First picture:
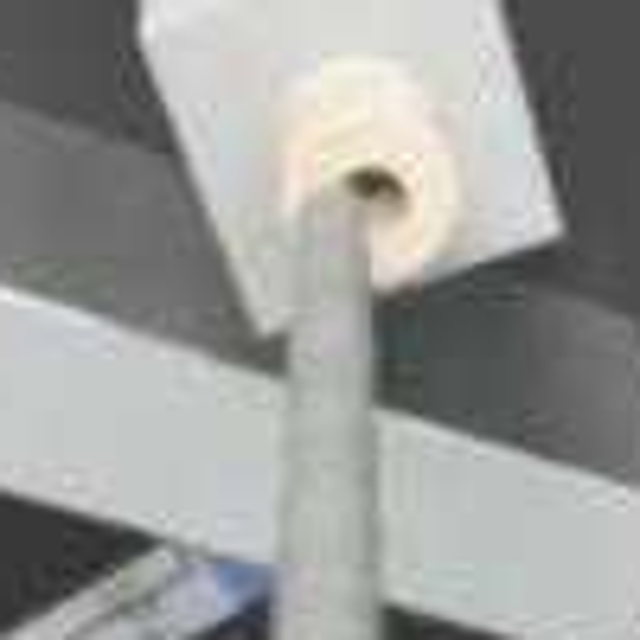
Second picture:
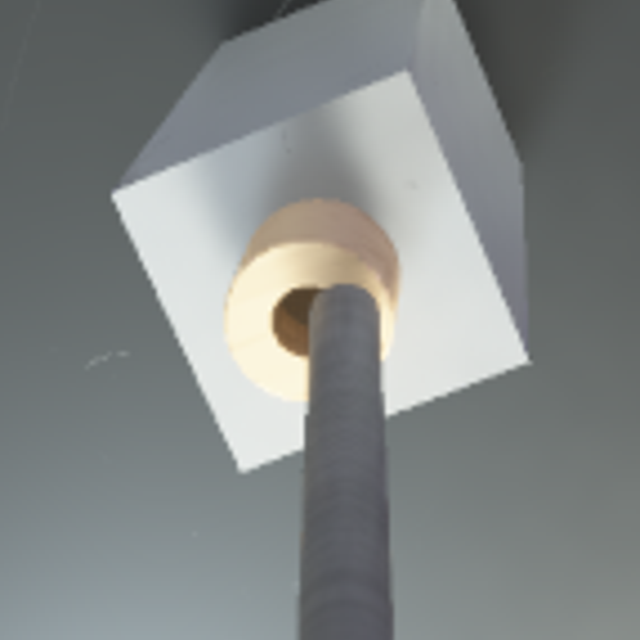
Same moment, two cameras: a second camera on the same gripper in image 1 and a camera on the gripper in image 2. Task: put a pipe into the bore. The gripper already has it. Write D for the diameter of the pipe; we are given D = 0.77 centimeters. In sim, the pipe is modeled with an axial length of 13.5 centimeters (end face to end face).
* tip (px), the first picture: [331, 218]
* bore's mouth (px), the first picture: [371, 202]
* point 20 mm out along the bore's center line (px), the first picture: [386, 283]
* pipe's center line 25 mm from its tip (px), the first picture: [331, 302]
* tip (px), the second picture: [344, 316]
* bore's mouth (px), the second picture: [307, 322]
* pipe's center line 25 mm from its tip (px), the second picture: [344, 411]
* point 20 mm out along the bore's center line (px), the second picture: [290, 381]
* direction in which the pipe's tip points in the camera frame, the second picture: [-0.04, -0.50, 0.86]
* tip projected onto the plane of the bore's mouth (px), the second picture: [345, 312]
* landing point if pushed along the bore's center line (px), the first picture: [331, 212]

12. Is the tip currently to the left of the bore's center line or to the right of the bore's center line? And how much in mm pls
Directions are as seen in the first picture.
4 mm left

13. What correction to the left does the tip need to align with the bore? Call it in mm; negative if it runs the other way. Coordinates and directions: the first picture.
-4

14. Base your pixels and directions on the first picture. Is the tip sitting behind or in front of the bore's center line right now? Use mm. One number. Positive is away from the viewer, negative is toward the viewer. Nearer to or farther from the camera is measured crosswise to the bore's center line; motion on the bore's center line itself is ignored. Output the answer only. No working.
0

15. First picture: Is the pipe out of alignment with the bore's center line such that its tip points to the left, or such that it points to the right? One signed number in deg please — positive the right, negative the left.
+3

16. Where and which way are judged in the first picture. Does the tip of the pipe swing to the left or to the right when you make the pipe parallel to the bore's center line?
left

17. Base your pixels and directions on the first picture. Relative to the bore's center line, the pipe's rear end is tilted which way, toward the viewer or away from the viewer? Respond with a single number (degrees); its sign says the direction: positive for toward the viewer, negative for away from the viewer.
+5
